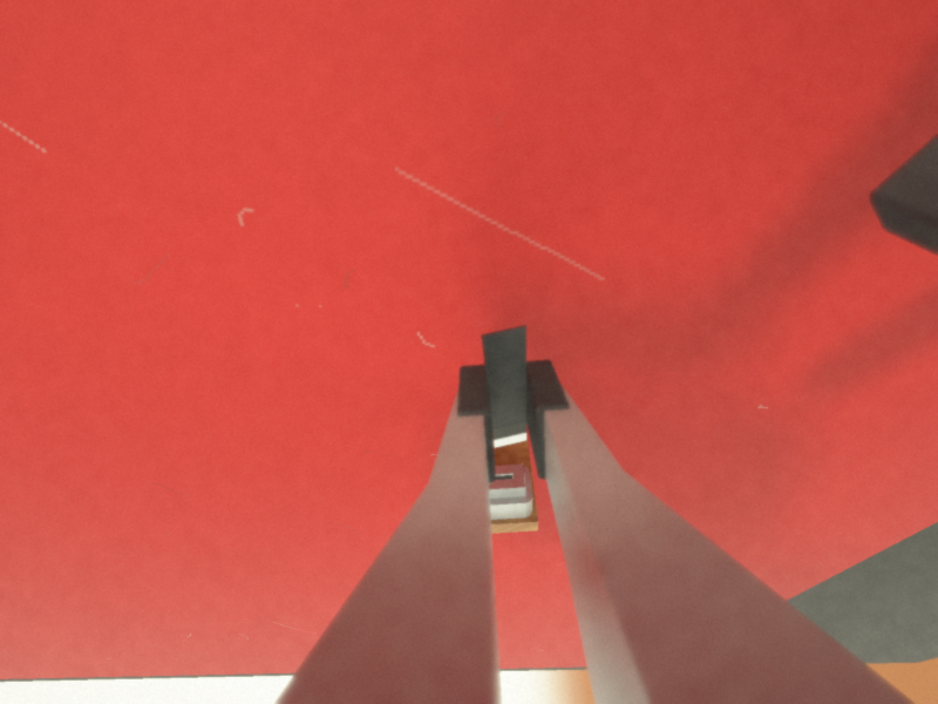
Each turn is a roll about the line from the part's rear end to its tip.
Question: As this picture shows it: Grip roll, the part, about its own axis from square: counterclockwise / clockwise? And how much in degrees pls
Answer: 9° counterclockwise

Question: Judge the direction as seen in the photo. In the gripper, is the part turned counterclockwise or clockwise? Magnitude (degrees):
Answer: 9° counterclockwise

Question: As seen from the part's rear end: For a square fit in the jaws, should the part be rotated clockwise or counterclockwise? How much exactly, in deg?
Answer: 9° clockwise

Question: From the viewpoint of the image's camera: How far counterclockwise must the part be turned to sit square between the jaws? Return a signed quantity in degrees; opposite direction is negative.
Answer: -9
